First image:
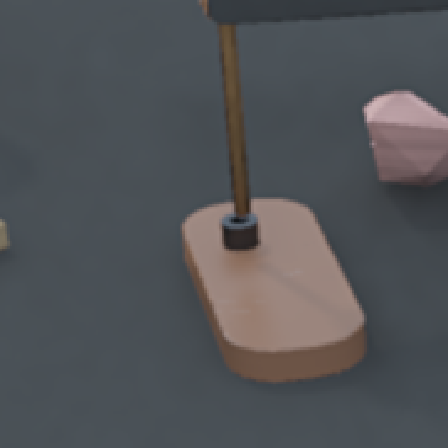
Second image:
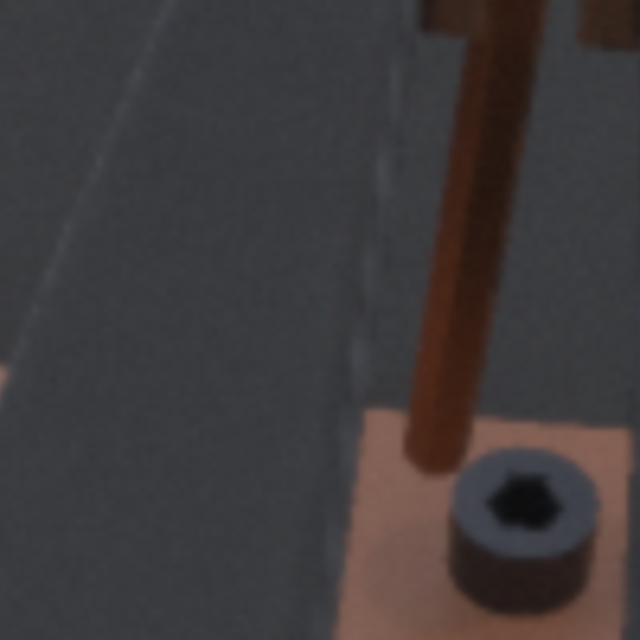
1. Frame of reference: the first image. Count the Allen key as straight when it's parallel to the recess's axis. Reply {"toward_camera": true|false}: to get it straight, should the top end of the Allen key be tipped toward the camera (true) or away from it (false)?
{"toward_camera": true}
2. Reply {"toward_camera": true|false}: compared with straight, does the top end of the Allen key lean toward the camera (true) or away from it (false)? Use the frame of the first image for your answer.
{"toward_camera": false}
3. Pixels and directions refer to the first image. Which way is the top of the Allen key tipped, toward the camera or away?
away
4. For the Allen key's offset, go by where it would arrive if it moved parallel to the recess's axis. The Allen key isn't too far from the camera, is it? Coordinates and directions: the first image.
No, it isn't.
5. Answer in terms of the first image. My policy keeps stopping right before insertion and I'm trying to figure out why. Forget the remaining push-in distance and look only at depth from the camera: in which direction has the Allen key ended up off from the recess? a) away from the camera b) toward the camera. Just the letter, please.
b
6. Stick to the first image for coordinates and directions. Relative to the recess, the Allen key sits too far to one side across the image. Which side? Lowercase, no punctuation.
right
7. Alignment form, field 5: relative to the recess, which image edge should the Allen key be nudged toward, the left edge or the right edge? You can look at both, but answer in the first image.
Left edge
